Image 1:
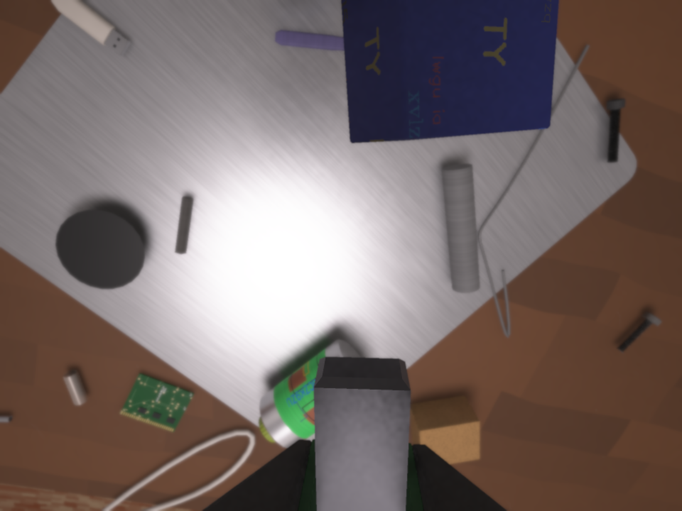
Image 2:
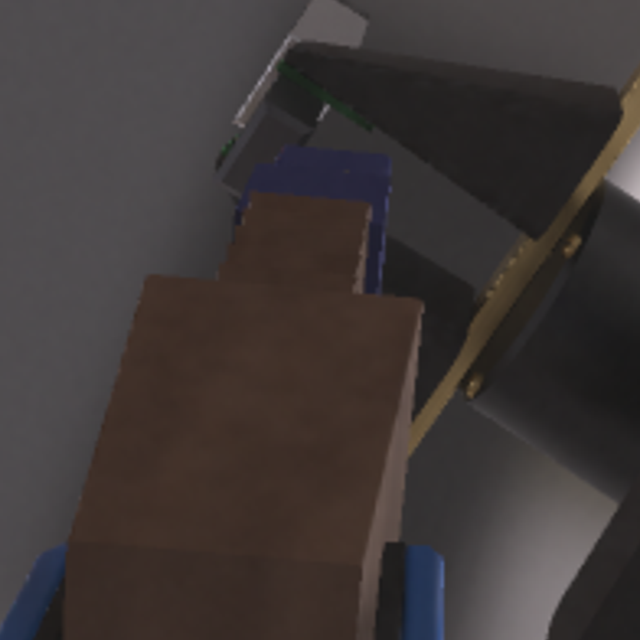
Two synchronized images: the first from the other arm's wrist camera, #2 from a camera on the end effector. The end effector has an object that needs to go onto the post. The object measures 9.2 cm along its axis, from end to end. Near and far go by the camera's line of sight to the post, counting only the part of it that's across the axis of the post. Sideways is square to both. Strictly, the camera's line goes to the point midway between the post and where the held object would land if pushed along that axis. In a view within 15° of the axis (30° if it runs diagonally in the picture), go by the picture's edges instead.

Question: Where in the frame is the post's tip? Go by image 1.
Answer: (362, 367)
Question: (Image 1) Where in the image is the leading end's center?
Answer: (445, 136)
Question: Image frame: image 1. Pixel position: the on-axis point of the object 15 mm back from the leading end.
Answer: (446, 23)
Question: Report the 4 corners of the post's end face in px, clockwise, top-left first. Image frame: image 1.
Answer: (325, 356), (398, 358), (402, 378), (322, 376)
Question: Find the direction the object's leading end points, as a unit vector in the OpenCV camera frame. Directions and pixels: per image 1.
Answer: [0.07, 0.96, 0.28]
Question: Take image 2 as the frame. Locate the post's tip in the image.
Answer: (261, 158)
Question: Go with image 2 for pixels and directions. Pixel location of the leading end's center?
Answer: (330, 225)
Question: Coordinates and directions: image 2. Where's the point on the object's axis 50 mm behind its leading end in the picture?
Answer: (283, 411)
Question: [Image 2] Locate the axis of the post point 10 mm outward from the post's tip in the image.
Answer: (253, 174)
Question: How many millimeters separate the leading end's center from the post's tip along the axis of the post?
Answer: 46.2 mm
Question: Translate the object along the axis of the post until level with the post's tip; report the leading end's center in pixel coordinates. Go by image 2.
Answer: (351, 141)
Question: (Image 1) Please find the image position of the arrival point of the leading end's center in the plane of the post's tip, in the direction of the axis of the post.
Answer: (429, 405)
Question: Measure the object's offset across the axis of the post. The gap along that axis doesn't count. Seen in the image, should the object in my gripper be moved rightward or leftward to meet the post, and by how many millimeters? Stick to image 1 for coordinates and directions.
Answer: Leftward, 13.2 mm
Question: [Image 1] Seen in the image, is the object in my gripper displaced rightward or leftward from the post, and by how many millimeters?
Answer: Rightward, 13.2 mm
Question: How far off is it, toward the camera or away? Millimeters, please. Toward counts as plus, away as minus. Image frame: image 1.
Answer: +11.3 mm
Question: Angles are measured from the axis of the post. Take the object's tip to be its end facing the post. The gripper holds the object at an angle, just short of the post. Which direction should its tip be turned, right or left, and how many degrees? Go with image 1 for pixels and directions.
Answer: Left, 4 degrees
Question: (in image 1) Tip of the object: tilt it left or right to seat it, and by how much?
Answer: Left by 4°
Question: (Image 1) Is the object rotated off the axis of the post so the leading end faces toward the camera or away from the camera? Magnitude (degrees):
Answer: away, 2 degrees
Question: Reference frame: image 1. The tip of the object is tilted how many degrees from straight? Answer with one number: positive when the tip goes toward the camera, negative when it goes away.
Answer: -2°
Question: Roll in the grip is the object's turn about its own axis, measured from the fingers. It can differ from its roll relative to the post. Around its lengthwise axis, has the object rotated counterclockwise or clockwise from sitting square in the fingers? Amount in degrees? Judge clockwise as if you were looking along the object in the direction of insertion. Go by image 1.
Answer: clockwise, 5 degrees
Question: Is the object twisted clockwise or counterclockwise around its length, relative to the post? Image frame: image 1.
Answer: counterclockwise
